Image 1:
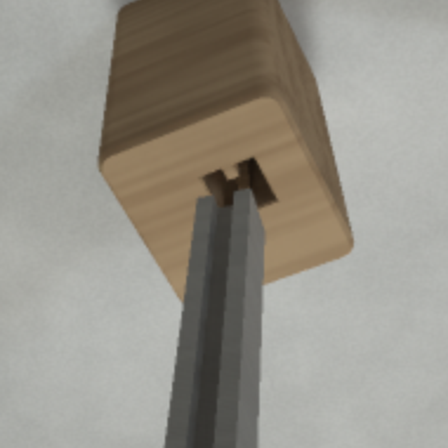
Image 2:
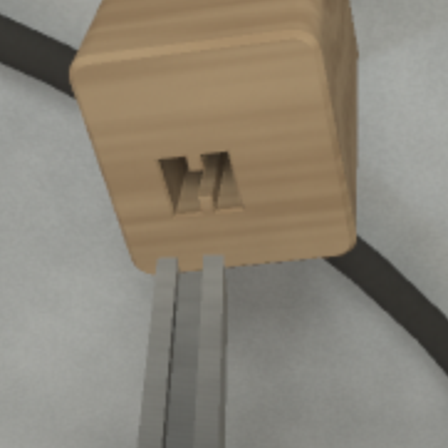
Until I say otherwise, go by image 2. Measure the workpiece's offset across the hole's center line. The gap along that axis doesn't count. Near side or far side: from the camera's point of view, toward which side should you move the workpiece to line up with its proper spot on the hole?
Near side

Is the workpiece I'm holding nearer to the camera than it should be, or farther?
It's farther than it should be.

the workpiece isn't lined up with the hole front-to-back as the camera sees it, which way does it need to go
forward, toward the camera

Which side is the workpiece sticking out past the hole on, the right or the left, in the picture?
right

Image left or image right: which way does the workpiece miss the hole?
Image right

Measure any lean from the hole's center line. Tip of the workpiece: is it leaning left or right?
Left.

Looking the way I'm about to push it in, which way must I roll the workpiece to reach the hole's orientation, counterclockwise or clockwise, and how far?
Counterclockwise, 8°.
